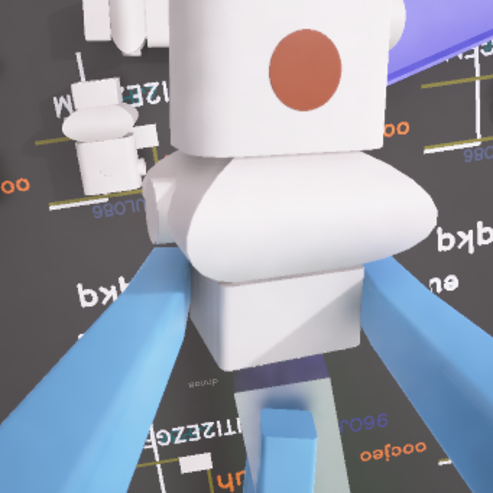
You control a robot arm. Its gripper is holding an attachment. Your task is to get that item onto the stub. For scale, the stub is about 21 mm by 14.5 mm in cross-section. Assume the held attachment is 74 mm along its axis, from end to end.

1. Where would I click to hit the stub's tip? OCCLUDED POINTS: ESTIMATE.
[278, 366]
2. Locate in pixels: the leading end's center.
[270, 330]
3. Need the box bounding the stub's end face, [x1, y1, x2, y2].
[233, 341, 329, 393]
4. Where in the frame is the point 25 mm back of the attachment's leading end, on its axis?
[273, 212]
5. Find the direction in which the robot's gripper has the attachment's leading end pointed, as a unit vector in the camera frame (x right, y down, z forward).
[0.00, 0.98, 0.18]
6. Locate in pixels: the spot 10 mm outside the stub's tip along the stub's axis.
[270, 326]
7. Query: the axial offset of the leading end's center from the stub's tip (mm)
15
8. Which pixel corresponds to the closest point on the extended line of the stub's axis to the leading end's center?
[266, 306]
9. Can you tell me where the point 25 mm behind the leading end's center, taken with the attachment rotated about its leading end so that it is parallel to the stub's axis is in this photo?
[248, 214]
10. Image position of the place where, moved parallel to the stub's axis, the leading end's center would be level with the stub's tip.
[283, 395]
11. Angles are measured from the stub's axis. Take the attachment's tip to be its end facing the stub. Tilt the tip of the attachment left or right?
Right
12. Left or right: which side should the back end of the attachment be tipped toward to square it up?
Left
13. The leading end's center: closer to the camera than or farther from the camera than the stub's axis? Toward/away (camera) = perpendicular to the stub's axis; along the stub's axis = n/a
Closer
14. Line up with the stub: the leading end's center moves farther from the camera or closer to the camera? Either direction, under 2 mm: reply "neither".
Farther
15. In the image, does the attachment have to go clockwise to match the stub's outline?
Yes.
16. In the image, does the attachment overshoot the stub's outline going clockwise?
No.
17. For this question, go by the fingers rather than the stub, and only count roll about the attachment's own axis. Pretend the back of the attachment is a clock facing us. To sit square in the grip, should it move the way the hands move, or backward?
It should move the way the hands move, 19.9°.
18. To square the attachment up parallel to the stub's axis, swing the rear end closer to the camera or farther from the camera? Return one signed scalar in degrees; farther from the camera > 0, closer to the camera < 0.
-0.3
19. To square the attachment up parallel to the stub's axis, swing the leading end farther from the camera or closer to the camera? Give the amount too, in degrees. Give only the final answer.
0.3° farther
